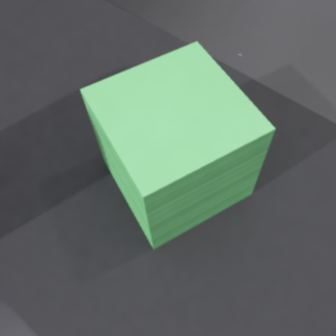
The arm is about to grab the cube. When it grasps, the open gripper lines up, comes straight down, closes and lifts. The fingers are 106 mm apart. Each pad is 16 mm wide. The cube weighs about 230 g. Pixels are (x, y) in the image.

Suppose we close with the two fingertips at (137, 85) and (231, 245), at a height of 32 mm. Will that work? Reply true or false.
true
